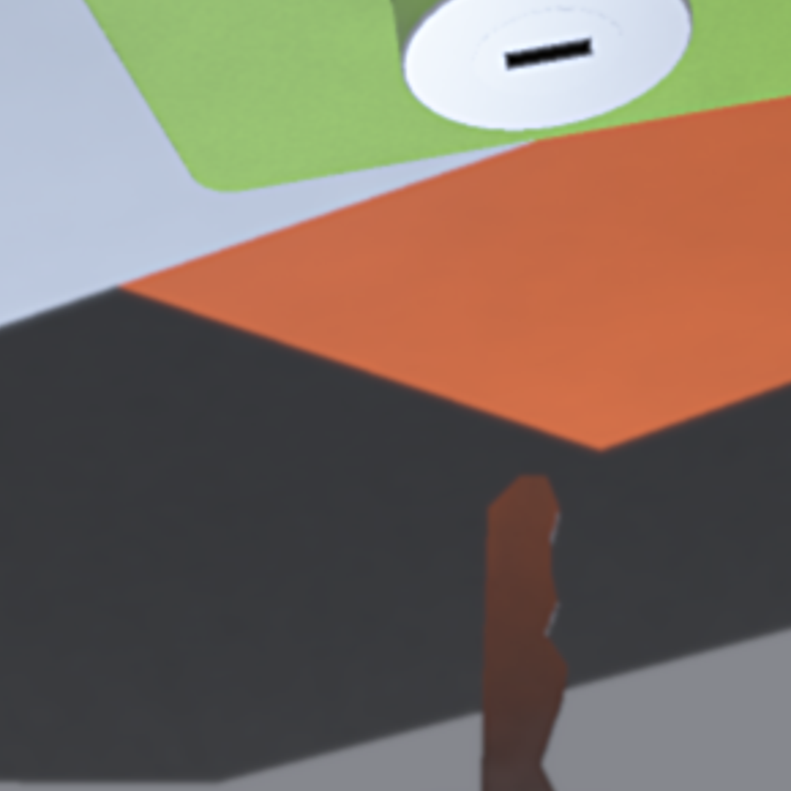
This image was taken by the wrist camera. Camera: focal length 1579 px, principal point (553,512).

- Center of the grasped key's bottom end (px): (533,481)
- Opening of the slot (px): (548,53)
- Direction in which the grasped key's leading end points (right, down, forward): [0.02, -0.95, 0.31]
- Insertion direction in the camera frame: [-0.16, -0.95, 0.27]
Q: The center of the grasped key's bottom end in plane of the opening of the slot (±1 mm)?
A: No
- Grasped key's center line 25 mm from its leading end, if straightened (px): (578,761)
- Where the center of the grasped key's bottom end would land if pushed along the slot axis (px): (472,104)
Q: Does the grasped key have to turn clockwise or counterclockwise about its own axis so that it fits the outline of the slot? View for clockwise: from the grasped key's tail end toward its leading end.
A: Counterclockwise
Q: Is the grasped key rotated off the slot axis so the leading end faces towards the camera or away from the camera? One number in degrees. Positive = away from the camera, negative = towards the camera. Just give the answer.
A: 2.9
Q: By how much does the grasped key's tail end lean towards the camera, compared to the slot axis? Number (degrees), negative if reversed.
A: 2.9
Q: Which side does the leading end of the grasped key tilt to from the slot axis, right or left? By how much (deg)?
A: Right, 9.8°
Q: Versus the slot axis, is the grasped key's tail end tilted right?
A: No
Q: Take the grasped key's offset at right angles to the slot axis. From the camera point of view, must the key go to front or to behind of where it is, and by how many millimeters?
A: To front, 6.5 mm
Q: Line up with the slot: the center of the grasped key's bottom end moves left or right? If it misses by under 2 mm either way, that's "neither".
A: Right
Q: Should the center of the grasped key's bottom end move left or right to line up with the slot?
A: Right
